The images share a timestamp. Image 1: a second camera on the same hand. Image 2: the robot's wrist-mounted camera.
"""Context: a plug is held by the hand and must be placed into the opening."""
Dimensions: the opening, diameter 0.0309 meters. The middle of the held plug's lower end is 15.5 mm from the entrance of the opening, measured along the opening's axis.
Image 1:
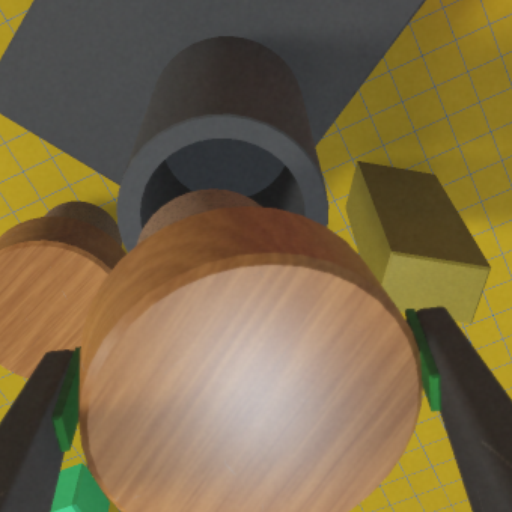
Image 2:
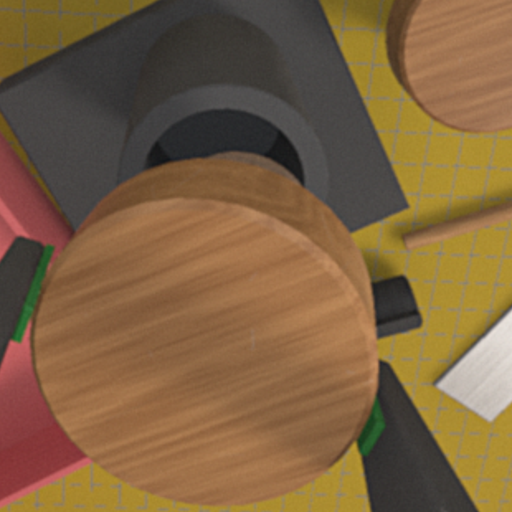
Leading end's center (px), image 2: (238, 223)
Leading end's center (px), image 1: (209, 259)
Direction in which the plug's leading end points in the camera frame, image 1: [-0.16, -0.37, 0.92]
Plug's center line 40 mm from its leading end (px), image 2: (203, 346)
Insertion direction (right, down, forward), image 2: [0.00, -0.38, 0.92]
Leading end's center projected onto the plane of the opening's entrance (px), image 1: (212, 221)
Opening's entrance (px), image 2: (222, 187)
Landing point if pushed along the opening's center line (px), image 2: (234, 187)
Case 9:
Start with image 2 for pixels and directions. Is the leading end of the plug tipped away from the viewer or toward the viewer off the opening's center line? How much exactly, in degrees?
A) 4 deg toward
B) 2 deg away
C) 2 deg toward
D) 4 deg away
D
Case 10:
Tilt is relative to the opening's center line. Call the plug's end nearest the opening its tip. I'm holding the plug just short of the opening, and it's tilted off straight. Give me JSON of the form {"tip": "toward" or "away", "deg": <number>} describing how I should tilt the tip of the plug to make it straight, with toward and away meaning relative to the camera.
{"tip": "toward", "deg": 4}
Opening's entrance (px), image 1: (222, 216)
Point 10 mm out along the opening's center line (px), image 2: (224, 209)
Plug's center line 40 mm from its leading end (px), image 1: (251, 394)
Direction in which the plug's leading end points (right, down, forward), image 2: [0.16, -0.33, 0.93]
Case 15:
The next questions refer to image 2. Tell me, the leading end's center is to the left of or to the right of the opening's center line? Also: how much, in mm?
Right, 2.1 mm
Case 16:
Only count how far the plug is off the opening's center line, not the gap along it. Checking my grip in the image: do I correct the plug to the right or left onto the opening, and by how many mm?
Left, 2.1 mm
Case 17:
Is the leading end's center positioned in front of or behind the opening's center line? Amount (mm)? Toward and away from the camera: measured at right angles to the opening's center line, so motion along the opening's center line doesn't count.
Behind, 0.4 mm
